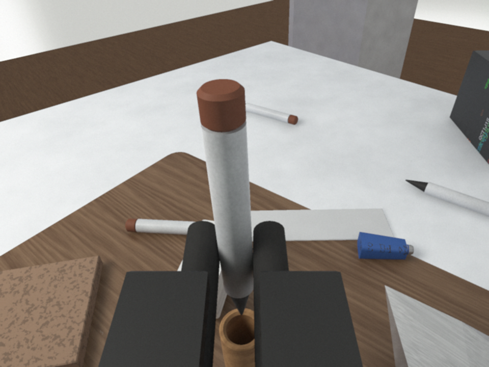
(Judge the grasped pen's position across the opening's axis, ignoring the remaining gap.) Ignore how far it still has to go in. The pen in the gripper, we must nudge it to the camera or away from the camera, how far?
To the camera, 3.5 mm.
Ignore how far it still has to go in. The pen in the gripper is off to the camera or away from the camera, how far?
Away from the camera, 3.5 mm.
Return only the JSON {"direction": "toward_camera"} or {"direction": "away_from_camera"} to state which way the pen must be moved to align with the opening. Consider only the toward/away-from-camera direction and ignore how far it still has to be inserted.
{"direction": "toward_camera"}
